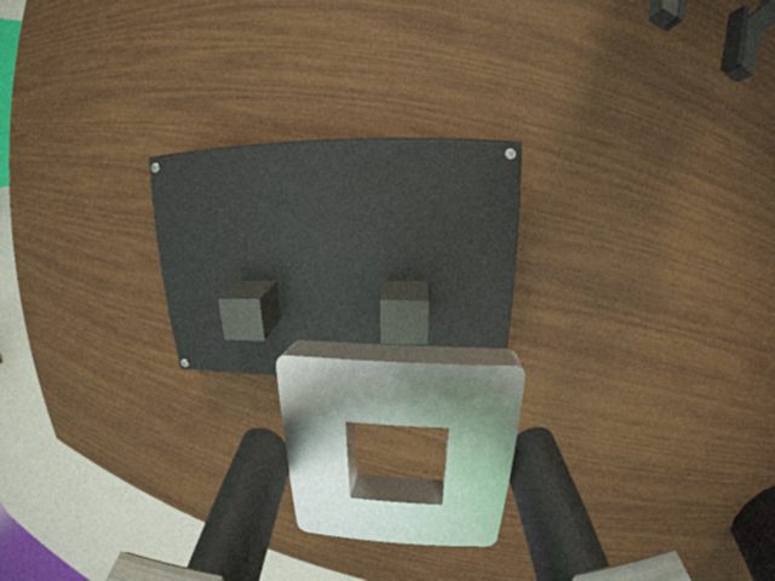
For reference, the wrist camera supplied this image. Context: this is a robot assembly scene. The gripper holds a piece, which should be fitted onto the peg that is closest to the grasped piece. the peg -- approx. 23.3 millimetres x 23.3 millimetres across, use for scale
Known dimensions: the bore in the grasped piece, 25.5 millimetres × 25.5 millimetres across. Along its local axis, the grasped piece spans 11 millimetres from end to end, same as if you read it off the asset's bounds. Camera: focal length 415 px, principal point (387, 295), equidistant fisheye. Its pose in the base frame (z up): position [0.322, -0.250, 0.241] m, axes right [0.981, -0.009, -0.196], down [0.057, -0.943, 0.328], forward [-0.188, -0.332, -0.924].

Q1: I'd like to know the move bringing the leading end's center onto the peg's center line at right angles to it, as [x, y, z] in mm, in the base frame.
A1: [0.1, -3.8, 0.0]

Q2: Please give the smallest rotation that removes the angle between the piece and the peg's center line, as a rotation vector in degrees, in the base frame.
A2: [6, 5, -1]

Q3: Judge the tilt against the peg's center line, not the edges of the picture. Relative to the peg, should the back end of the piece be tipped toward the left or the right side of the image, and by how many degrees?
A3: Toward the right side, 5 degrees

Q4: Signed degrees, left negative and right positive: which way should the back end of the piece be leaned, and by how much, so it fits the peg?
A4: +5°

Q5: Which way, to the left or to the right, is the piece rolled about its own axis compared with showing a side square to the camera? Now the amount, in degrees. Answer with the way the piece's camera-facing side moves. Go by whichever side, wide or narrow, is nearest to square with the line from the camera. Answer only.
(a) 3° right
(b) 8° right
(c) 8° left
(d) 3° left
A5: c

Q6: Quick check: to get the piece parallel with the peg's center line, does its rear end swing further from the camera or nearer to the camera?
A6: further

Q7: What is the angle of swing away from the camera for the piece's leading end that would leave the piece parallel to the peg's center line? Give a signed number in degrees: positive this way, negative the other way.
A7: -6

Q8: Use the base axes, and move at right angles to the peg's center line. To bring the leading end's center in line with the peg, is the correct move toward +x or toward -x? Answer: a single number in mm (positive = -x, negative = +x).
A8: -0.1

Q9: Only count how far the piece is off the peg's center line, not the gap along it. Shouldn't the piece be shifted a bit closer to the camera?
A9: No

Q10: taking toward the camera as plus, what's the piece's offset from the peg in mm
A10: +3.8 mm
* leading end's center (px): (400, 442)
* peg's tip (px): (404, 322)
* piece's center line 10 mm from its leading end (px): (396, 463)
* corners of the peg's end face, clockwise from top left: (380, 300), (428, 300), (427, 344), (380, 343)
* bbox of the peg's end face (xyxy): [380, 300, 428, 344]
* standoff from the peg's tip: 94.7 mm
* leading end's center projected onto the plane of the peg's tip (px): (404, 315)
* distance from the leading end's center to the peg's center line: 3.8 mm
